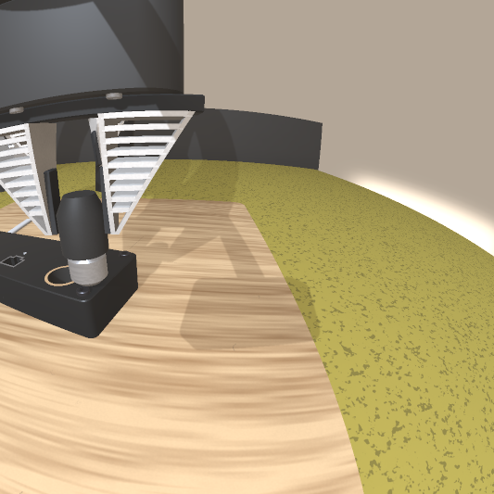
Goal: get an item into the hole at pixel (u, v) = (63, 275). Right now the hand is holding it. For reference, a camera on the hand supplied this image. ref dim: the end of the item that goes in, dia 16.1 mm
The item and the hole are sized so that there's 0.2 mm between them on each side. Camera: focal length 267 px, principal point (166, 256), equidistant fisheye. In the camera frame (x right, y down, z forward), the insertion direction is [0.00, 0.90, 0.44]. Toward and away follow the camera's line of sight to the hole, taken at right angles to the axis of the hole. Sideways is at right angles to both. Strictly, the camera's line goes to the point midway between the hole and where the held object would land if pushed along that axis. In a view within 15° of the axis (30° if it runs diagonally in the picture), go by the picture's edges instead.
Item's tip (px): (90, 279)
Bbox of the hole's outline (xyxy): [47, 267, 80, 284]
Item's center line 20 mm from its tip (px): (83, 235)
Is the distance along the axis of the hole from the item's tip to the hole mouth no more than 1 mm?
No
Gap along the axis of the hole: 0.004 m
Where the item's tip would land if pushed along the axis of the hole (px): (91, 286)
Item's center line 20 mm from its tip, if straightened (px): (83, 235)
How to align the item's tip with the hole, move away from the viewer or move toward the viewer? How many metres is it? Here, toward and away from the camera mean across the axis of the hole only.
Away, 0.015 m
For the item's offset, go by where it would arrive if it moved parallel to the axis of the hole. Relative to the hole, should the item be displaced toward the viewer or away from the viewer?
Away from the viewer
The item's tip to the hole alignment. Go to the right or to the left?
Left
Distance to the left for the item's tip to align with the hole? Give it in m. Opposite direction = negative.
0.012
